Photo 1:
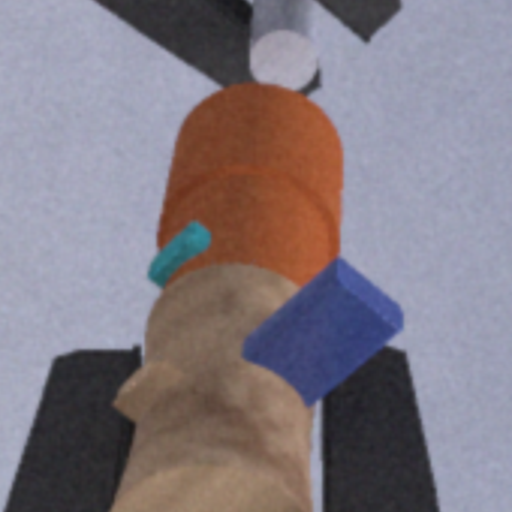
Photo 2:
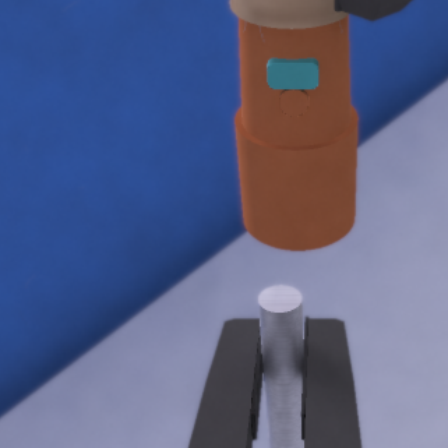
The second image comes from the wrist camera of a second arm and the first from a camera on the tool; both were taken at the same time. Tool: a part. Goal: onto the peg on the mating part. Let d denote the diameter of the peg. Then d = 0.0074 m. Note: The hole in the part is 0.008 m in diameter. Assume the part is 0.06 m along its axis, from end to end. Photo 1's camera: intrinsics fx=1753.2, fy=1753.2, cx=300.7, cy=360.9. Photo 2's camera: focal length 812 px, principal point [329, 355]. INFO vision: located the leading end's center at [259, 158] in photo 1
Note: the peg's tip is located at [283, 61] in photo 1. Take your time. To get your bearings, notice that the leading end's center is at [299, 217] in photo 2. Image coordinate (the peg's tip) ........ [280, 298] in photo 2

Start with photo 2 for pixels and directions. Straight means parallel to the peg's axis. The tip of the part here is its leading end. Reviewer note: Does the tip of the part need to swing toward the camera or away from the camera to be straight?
The tip needs to swing 3° toward the camera.

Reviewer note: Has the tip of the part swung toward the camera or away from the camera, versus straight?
The tip has swung 3° away from the camera.
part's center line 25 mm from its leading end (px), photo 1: [242, 292]
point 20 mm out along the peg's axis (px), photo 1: [280, 156]
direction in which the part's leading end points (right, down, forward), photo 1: [0.04, -0.58, 0.81]
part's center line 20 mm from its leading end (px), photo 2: [295, 96]
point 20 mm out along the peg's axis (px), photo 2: [274, 193]
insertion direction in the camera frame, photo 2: [0.00, 0.74, 0.68]
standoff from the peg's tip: 15.6 mm
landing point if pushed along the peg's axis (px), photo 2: [301, 297]
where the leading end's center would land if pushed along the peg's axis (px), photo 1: [263, 84]
